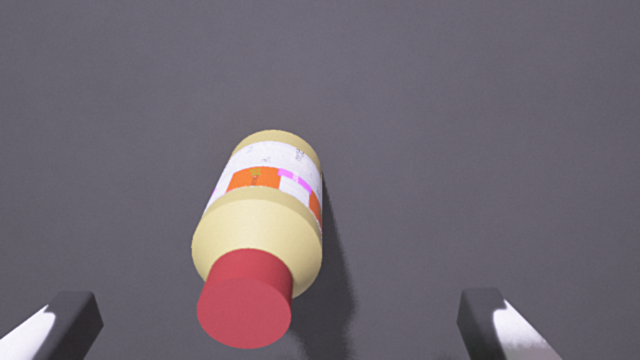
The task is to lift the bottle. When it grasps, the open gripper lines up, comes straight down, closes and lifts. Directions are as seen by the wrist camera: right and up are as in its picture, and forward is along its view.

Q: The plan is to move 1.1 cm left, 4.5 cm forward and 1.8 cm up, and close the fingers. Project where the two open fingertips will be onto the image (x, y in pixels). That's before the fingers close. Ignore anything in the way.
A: (139, 210) and (380, 208)

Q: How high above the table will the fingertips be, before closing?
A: 7.3 cm

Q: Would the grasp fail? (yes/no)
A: yes

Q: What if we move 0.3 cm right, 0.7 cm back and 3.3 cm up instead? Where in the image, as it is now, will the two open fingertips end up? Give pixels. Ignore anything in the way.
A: (97, 154) and (486, 150)

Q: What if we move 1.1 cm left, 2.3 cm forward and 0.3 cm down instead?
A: (101, 294) and (389, 292)

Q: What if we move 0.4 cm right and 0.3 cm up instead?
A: (117, 294) and (475, 291)

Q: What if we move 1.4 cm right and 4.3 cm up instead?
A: (166, 112) and (524, 108)

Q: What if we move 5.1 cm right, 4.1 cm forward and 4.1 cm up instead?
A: (330, 138) and (580, 135)

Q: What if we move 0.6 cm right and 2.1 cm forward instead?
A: (163, 284) and (455, 282)
